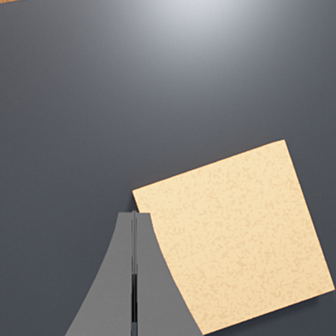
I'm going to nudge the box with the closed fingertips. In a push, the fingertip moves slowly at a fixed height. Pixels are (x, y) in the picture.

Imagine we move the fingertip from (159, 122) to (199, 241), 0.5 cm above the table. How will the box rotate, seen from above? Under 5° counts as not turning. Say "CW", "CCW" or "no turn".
CCW
